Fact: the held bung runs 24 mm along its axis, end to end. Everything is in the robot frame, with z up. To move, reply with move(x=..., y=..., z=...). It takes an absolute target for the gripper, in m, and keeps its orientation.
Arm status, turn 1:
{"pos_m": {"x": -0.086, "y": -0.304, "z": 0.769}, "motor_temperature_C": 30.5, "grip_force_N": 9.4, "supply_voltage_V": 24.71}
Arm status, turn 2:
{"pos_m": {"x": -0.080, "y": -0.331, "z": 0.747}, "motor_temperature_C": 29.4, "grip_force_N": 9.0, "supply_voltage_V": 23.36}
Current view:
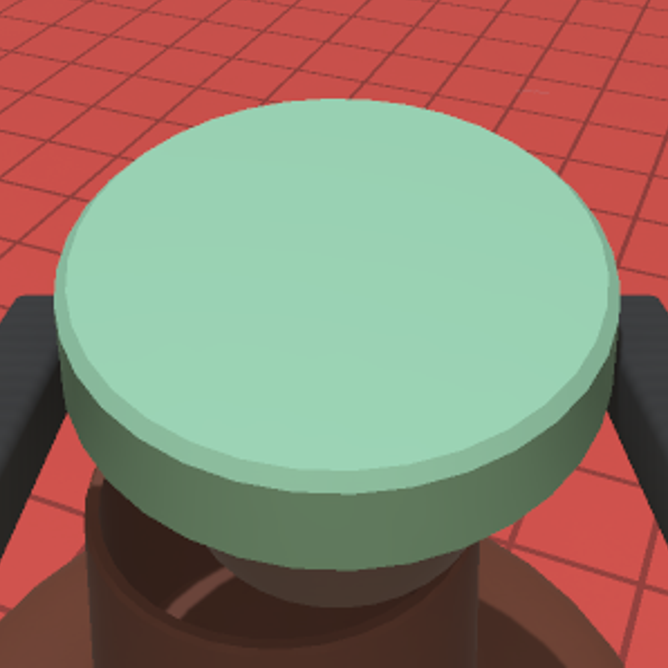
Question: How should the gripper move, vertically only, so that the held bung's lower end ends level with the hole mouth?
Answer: move(x=-0.080, y=-0.331, z=0.743)

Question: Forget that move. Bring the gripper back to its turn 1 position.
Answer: move(x=-0.086, y=-0.304, z=0.769)

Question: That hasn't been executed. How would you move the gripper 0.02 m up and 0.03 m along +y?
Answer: move(x=-0.080, y=-0.301, z=0.767)

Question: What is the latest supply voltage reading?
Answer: 23.36 V
